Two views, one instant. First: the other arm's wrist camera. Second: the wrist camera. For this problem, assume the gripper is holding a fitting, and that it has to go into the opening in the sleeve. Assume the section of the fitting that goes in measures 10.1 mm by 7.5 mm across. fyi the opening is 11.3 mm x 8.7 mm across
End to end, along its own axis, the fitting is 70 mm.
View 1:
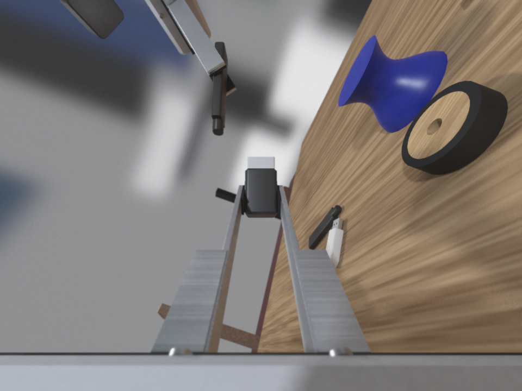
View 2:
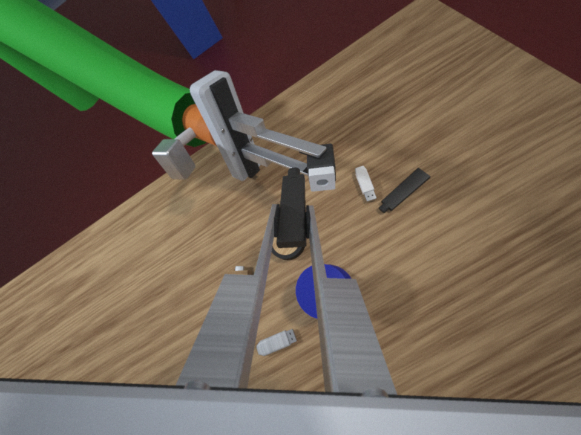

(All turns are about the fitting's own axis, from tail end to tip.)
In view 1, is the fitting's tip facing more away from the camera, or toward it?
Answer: Toward
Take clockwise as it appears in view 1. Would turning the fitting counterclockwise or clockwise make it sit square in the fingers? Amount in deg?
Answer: Counterclockwise, 10°
